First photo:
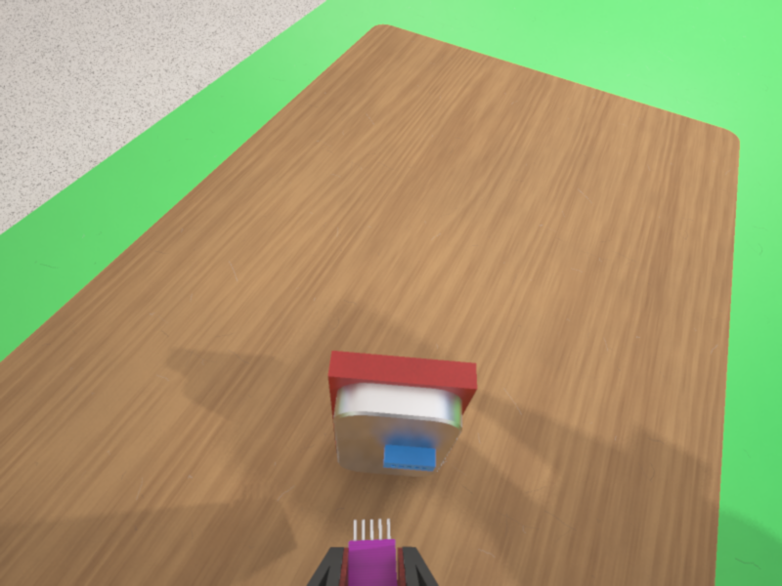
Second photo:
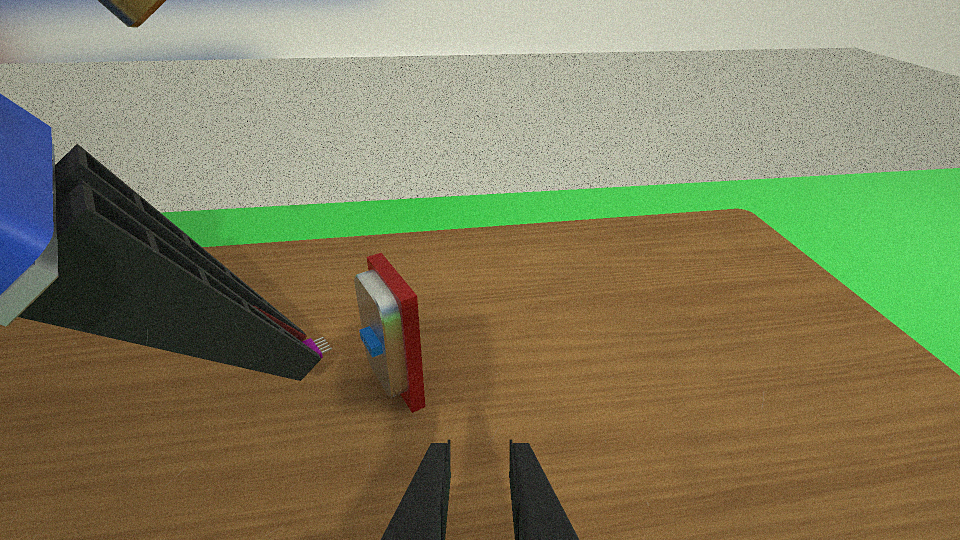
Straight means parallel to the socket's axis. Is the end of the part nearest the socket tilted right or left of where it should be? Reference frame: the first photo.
left
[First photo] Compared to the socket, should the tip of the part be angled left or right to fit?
Right.
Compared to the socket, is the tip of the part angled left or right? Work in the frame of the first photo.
Left.
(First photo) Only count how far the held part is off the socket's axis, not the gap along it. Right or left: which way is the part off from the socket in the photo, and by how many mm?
Left, 10.7 mm
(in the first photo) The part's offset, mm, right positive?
-10.7 mm
